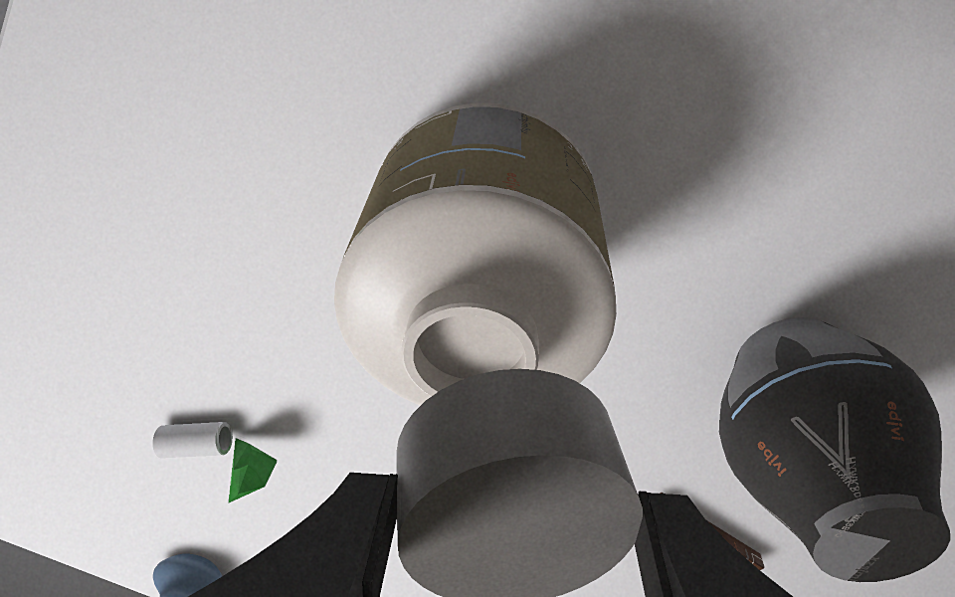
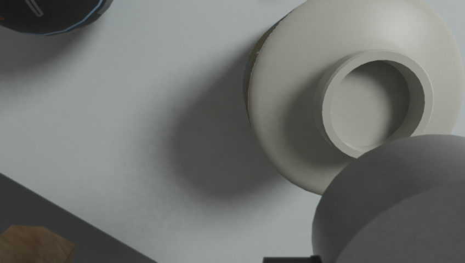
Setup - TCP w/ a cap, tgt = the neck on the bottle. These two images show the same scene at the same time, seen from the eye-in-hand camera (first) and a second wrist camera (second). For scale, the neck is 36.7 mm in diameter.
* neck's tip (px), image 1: [469, 360]
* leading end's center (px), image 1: [505, 448]
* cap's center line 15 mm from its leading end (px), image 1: [517, 514]
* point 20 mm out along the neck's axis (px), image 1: [463, 415]
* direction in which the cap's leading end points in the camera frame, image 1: [-0.11, -0.58, 0.80]
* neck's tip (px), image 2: [377, 108]
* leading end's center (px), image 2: [423, 239]
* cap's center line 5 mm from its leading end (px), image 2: [435, 255]
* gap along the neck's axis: 45 mm
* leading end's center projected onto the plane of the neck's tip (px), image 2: [342, 161]
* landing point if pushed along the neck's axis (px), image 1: [509, 308]

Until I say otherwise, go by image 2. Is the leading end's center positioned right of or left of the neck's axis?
left

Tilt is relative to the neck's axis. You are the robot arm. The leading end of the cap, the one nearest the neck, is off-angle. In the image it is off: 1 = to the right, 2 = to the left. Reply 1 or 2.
1

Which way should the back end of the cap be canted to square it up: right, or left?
It should be canted right.

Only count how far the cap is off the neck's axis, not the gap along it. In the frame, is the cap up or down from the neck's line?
It's down from the line in the frame.

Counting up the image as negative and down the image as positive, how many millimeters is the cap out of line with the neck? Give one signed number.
+18 mm
